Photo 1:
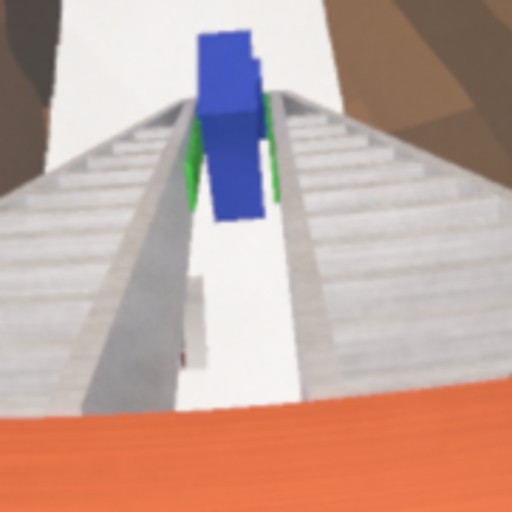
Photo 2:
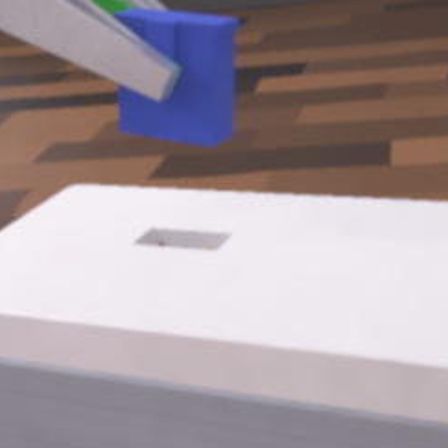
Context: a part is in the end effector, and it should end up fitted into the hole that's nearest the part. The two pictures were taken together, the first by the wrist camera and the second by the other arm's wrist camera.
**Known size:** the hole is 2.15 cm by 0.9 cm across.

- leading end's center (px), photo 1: (238, 180)
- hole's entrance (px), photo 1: (181, 321)
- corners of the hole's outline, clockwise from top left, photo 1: (156, 276), (203, 274), (208, 369), (157, 371)
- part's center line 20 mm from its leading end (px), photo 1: (227, 86)
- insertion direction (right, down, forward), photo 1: [-0.04, 0.78, 0.63]
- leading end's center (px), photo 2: (175, 134)
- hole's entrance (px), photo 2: (182, 238)
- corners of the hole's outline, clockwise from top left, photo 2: (130, 244), (151, 227), (234, 233), (216, 250)
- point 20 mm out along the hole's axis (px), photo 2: (168, 154)
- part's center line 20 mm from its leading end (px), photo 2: (175, 33)
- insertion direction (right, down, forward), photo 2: [0.12, 0.93, 0.35]
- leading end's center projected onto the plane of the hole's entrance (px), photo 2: (196, 264)
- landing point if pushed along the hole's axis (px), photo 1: (237, 278)

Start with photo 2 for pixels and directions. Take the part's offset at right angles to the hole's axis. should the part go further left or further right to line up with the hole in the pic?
further left

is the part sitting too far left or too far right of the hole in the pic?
too far right

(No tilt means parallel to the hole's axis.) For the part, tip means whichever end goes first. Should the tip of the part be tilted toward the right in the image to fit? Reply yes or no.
yes

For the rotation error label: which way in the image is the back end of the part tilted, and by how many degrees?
Right, 9°

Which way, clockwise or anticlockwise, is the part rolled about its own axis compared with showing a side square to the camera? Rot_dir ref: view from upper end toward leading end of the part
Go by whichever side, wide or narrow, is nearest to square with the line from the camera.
clockwise

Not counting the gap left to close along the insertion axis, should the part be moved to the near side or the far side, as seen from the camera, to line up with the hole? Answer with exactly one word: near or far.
far

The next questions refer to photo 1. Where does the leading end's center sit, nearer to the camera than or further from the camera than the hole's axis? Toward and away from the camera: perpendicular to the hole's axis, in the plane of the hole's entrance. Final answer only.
further

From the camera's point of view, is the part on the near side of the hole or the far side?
The far side.
